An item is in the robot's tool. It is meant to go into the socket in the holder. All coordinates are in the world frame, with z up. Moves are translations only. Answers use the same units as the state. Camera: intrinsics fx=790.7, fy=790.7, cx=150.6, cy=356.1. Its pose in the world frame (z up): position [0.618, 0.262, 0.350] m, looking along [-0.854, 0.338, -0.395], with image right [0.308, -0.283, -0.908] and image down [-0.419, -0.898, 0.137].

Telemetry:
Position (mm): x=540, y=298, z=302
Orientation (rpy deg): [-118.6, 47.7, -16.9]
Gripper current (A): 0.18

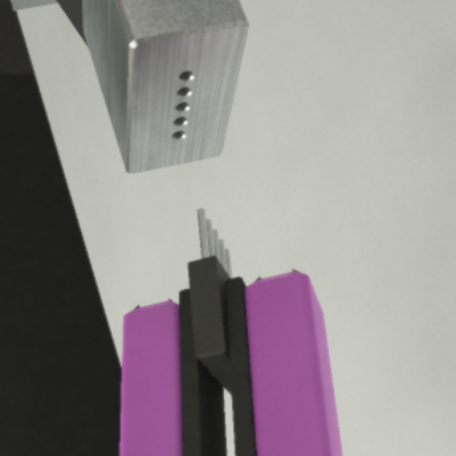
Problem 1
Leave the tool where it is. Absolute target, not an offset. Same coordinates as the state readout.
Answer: x=540, y=298, z=302
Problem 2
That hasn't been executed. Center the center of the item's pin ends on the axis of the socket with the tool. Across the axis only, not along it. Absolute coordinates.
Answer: x=553, y=298, z=309
